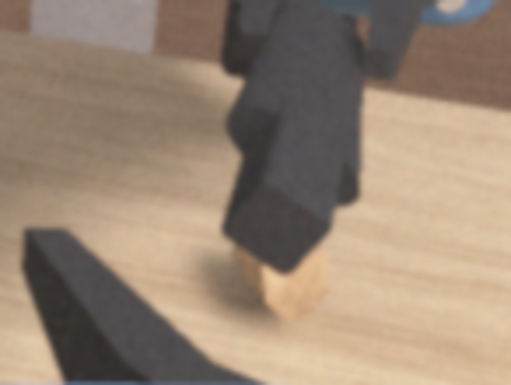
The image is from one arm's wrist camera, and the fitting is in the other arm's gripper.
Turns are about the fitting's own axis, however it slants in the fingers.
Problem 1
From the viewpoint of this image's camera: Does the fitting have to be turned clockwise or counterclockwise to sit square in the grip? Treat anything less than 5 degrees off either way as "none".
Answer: Counterclockwise
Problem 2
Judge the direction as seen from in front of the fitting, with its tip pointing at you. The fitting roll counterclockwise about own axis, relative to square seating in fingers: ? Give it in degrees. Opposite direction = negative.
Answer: -29.7
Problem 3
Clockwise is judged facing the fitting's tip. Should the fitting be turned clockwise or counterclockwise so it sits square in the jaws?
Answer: Counterclockwise
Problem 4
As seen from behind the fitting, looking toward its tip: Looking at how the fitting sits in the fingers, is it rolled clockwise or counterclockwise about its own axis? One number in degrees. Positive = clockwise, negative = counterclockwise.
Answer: -29.7
